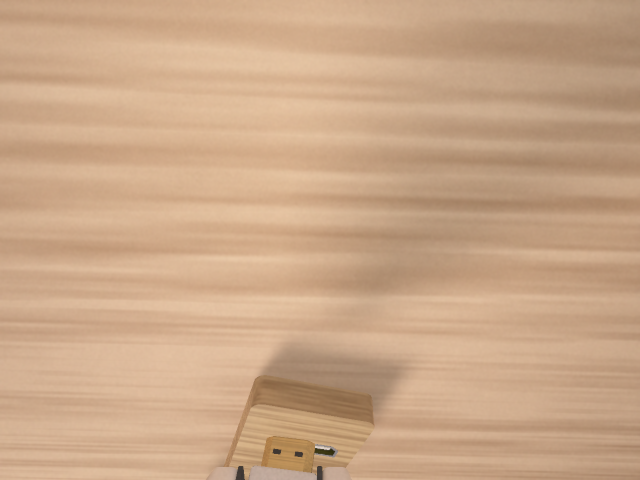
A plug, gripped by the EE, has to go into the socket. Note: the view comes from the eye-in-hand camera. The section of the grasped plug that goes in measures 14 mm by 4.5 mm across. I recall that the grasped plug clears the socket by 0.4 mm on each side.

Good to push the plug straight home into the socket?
No. Tilt the plug's back end 6.5 deg right and 4.4 deg closer to the camera, pivoting on its tip. Roll it 16.9 deg clockwise, as seen from its back end. Shift the plug 7.2 mm right and 23.4 mm farther from the camera. Then guide it straight in.

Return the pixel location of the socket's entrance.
(313, 449)

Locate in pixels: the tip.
(291, 441)

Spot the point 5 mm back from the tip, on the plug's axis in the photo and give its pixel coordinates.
(287, 458)

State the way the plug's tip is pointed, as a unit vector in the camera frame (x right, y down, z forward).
[0.12, -0.68, 0.72]

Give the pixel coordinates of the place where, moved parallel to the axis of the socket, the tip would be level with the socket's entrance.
(292, 411)

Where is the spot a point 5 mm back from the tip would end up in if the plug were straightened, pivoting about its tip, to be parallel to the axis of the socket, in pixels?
(289, 458)

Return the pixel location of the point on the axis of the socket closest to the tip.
(313, 477)
